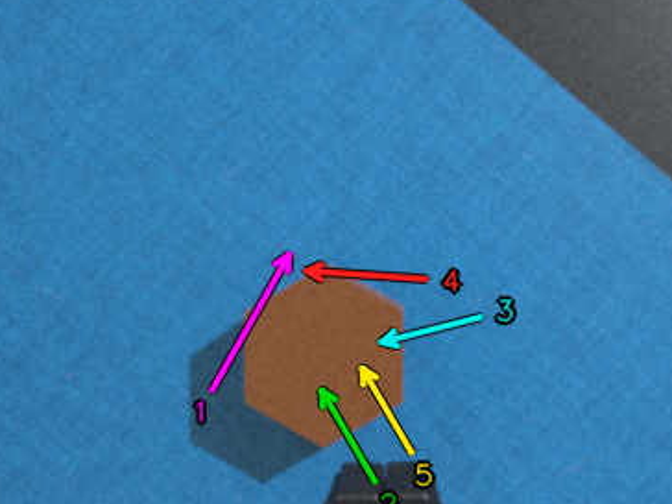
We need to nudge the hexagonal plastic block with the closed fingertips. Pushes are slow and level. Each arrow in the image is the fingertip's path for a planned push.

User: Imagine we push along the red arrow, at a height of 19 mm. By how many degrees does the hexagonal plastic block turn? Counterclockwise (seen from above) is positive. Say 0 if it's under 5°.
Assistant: 21
